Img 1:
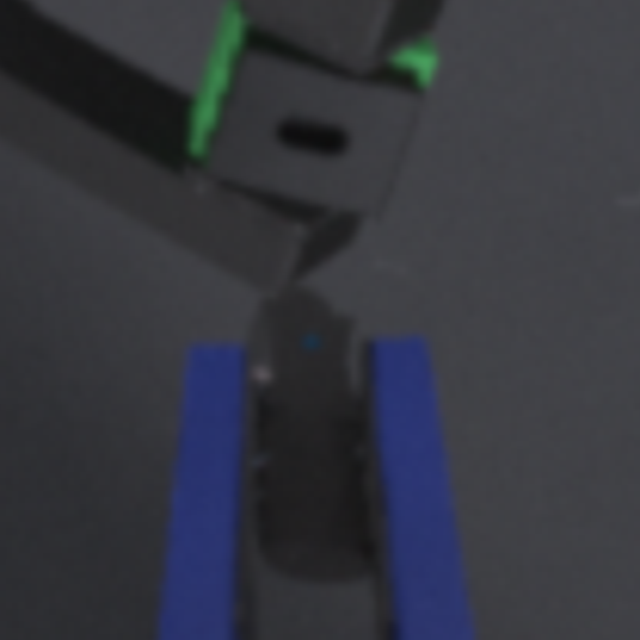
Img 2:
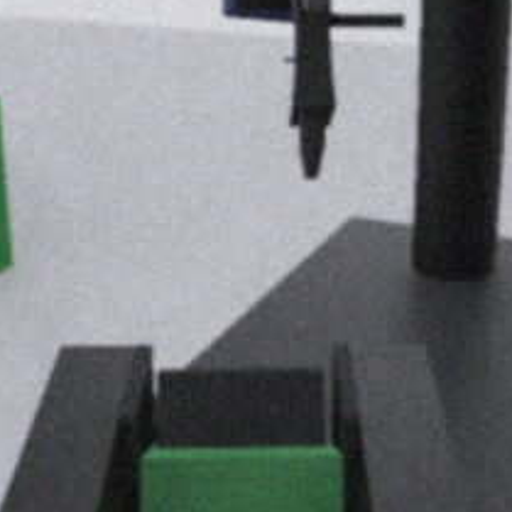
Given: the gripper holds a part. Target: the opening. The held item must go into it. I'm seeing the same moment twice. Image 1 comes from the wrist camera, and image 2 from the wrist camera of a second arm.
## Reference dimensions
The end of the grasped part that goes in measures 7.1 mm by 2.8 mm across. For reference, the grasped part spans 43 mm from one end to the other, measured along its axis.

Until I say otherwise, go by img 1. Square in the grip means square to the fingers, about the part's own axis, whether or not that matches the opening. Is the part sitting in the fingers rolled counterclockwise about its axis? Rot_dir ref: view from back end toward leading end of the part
no

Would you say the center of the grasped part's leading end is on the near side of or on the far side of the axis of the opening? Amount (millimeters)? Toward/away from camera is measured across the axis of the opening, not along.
far side, 8 mm

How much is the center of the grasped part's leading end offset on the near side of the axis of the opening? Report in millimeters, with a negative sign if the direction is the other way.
-8

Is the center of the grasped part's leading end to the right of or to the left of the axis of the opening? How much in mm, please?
left, 2 mm

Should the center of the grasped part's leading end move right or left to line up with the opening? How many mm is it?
right, 2 mm

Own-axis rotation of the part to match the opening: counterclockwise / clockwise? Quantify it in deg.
0°

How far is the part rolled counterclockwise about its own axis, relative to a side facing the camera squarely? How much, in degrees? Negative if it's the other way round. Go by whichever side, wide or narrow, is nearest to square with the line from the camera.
-20

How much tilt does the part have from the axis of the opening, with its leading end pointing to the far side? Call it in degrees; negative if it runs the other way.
-2

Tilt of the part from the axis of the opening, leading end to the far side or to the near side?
near side
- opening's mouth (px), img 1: [313, 137]
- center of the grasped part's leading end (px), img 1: [298, 291]
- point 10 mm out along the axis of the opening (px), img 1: [314, 176]
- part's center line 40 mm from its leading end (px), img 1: [316, 538]
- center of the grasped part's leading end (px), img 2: [311, 176]
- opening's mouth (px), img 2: [240, 367]
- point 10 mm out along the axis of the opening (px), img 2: [240, 276]
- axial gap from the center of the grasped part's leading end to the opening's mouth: 21 mm
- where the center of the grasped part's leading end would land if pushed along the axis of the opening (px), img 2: [315, 366]
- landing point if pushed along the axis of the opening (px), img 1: [296, 199]
